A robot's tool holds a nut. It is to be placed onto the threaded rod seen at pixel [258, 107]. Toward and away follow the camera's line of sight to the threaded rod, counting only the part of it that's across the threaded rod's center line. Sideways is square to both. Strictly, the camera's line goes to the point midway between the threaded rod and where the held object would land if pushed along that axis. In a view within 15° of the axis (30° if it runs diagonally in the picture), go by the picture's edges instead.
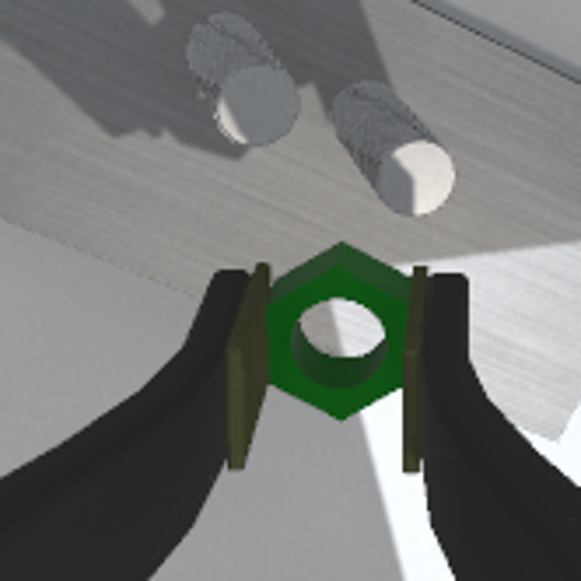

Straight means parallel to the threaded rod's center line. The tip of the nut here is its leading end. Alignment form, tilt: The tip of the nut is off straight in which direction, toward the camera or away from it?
The tip is off straight by 8.7° away from the camera.
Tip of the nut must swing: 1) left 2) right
1
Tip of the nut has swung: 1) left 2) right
2
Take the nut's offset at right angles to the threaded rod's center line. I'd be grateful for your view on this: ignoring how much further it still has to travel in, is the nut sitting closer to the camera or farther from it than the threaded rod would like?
farther
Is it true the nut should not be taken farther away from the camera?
Yes
